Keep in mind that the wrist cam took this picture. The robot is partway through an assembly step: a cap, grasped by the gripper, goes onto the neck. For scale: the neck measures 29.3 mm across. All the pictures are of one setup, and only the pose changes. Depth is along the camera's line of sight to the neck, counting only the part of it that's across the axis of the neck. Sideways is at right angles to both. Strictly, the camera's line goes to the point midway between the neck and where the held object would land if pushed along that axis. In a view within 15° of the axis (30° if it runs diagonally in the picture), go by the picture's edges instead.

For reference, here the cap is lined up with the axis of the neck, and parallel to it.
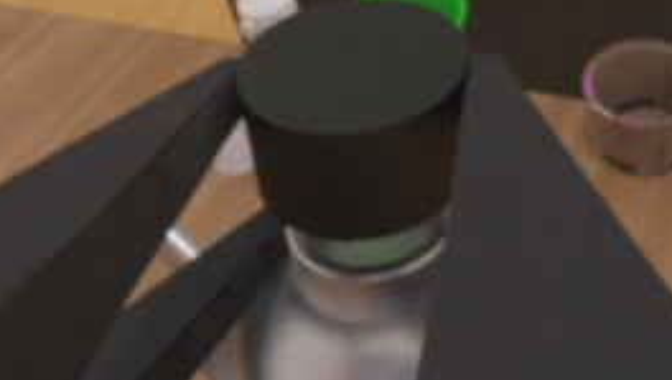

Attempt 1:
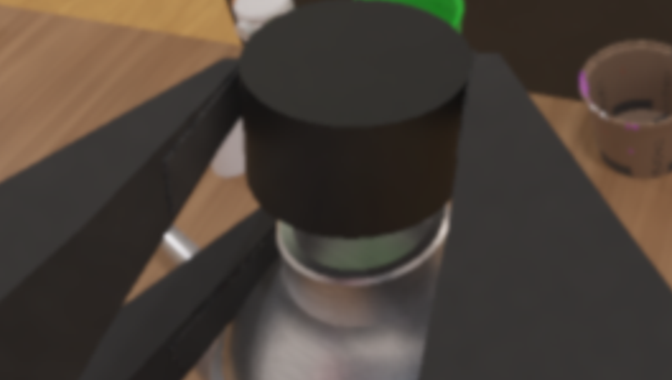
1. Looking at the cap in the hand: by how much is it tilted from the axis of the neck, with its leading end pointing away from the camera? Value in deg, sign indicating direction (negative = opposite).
-1

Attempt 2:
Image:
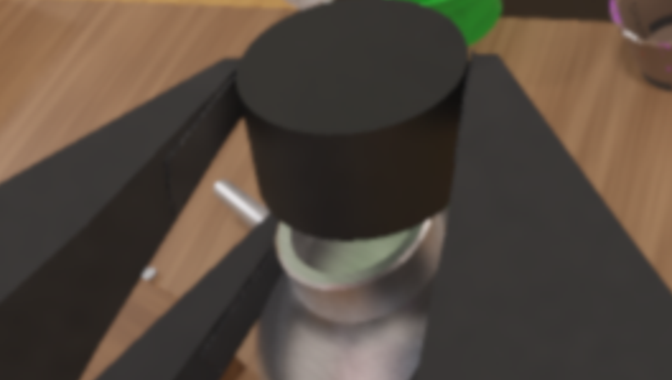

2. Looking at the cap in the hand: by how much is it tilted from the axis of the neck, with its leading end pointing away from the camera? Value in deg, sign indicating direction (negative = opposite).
-2

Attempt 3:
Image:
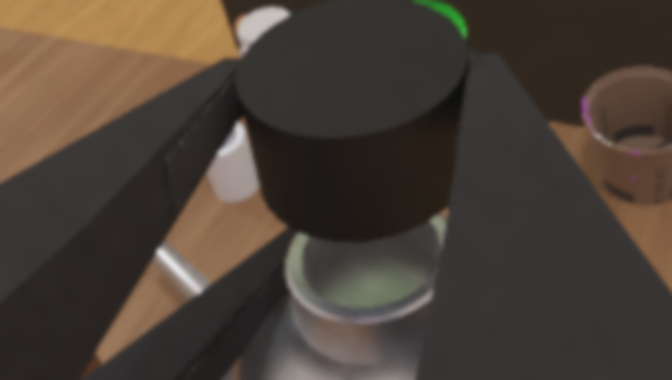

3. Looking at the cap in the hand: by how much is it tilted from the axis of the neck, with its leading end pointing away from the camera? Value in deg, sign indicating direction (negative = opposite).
2

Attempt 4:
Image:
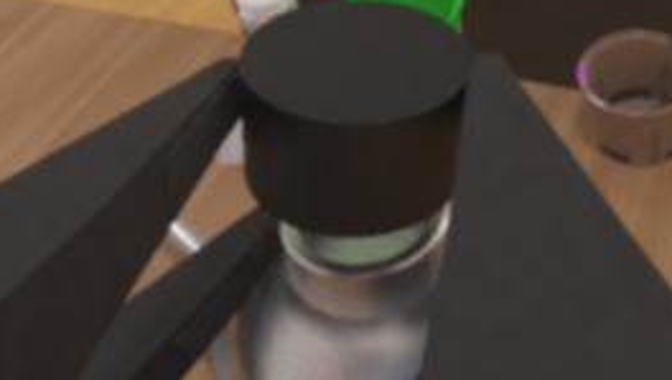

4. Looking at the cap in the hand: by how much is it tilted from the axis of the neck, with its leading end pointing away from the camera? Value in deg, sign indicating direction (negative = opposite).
-3

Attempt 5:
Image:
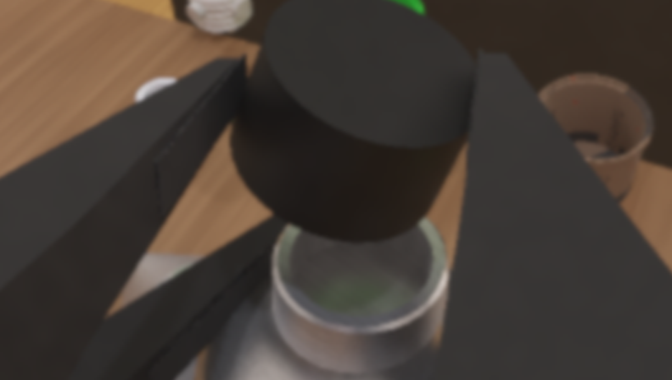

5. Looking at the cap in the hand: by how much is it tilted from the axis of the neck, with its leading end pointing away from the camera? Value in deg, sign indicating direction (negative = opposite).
2

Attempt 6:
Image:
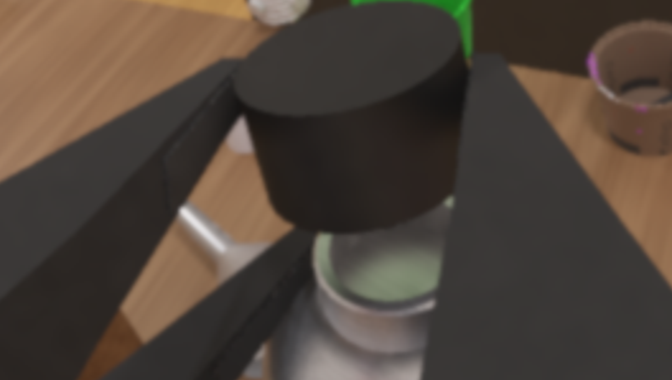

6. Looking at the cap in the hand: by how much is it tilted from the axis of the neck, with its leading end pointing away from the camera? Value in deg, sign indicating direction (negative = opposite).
-12

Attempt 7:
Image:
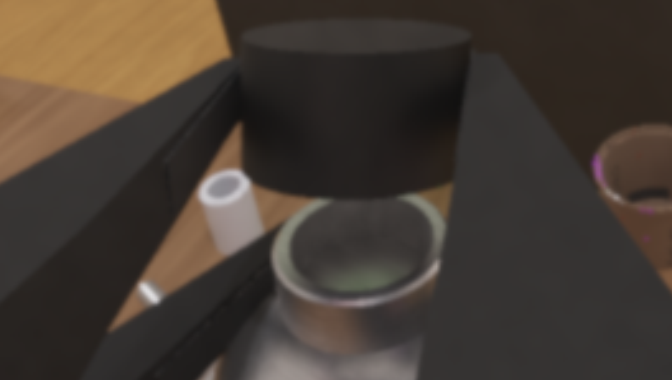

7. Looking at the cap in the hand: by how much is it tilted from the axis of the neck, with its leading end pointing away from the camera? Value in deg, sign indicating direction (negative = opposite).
-18
